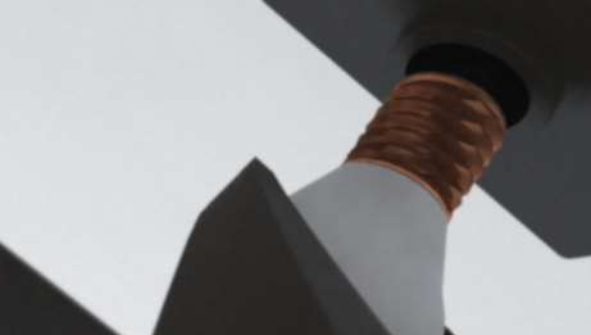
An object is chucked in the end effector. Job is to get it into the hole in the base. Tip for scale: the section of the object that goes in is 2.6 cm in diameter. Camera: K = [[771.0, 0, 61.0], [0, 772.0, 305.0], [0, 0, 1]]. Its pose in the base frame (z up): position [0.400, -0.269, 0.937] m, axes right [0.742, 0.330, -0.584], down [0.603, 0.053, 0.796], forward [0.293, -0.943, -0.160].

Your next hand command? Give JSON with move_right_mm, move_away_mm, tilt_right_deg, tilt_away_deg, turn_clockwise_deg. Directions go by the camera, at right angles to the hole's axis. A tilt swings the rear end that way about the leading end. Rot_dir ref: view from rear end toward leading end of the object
{"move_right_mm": 0.2, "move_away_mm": -0.4, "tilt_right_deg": 0, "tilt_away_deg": 0, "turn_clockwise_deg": 0}

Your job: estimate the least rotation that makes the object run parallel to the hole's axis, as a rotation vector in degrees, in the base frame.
[0, 0, 0]

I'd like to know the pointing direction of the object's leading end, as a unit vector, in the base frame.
[0.00, 0.00, -1.00]

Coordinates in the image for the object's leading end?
[448, 111]

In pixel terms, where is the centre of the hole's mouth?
[464, 89]

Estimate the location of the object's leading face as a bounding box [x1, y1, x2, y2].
[396, 72, 503, 148]

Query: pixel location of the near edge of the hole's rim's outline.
[489, 52]

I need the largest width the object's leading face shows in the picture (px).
113 px

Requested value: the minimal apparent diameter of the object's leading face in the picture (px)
67 px

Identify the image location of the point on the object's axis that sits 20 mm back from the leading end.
[401, 181]

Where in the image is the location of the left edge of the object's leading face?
[399, 86]

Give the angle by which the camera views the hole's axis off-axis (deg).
54 degrees

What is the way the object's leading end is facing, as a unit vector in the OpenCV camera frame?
[0.59, -0.79, 0.16]

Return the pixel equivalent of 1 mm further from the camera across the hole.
3.0

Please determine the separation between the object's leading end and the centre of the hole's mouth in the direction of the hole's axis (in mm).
6.3 mm

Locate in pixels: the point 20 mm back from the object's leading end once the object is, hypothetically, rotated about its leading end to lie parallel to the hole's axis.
[401, 181]

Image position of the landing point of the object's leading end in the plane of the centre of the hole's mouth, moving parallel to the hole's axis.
[462, 89]
